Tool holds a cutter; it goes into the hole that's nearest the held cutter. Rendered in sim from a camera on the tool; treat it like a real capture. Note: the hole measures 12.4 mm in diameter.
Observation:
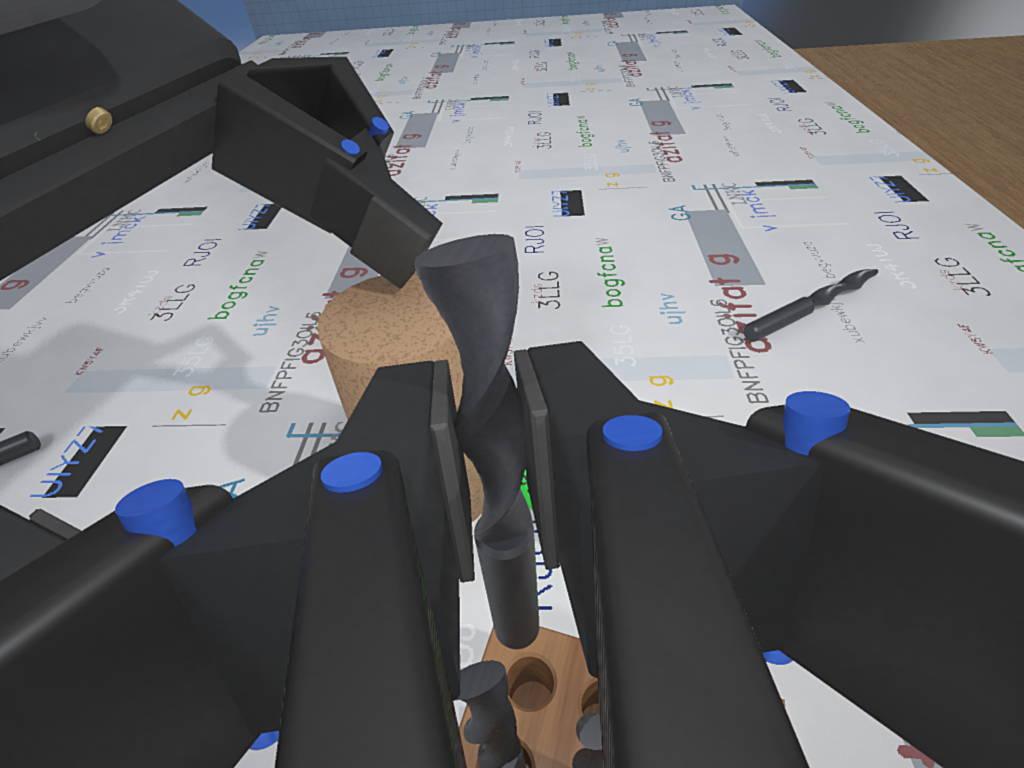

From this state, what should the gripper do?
Move the cutter 1 mm to the right. Then guide it straight in.
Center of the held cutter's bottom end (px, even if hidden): (517, 627)
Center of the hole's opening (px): (529, 680)
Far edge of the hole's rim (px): (526, 655)
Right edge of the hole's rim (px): (553, 677)
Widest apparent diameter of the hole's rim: 53 px
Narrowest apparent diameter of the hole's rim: 48 px
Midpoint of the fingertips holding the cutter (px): (490, 426)
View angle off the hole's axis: 16°
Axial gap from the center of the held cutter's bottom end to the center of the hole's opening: 35 mm
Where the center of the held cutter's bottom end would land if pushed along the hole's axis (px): (524, 680)
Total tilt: 0°
